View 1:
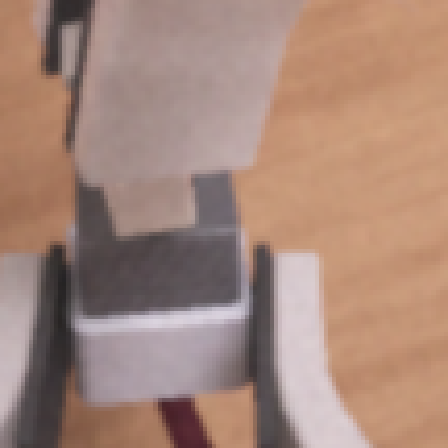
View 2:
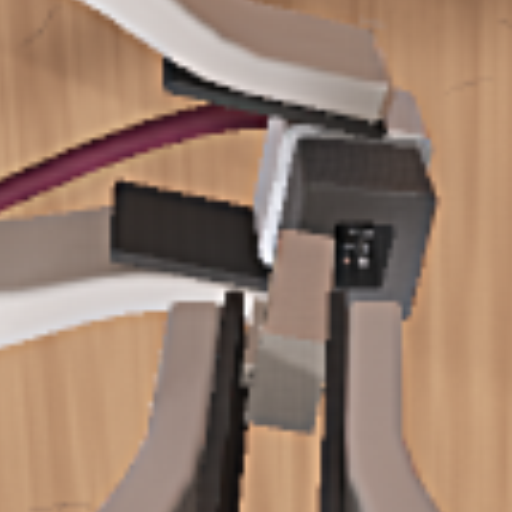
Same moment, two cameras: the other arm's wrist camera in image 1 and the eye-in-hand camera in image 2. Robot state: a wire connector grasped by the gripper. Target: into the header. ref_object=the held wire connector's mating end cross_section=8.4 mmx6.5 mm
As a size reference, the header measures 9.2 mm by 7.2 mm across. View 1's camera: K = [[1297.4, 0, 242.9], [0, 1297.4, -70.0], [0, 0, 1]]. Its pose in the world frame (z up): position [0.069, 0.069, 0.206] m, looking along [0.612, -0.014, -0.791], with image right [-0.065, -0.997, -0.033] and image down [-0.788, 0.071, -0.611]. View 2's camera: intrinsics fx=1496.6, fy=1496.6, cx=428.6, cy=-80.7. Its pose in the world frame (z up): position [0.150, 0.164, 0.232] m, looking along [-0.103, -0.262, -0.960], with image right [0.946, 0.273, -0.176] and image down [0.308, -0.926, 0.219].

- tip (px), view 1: (154, 208)
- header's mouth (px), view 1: (154, 187)
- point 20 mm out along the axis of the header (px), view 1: (147, 40)
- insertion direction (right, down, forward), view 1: [0.00, 0.87, 0.50]
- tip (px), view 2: (302, 265)
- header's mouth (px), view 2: (359, 256)
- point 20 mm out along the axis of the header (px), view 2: (385, 364)
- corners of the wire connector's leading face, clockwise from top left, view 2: (280, 226), (337, 237), (322, 303), (267, 293)
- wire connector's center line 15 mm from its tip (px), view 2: (294, 329)
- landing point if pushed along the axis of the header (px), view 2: (299, 248)
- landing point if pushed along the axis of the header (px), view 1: (155, 232)

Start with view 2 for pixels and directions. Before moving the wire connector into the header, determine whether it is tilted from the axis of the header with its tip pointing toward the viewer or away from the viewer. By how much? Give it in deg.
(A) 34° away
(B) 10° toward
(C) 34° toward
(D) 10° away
D

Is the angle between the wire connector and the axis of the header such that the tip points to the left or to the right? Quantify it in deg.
7° right

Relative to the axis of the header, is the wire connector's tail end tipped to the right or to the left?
left

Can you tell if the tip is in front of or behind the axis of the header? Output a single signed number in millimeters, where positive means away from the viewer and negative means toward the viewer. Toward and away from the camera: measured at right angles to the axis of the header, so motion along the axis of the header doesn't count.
-2.9

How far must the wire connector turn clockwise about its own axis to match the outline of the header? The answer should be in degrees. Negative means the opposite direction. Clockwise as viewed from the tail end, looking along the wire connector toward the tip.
-1

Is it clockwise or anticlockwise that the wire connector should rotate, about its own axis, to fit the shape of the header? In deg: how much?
1° anticlockwise

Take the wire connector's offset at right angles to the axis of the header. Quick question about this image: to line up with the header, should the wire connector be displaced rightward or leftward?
It should be displaced rightward.

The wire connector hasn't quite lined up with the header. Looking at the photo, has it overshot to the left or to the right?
It has overshot to the left.

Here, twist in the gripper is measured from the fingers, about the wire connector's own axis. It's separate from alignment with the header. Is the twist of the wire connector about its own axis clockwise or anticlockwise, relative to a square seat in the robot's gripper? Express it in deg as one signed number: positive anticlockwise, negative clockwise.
-11
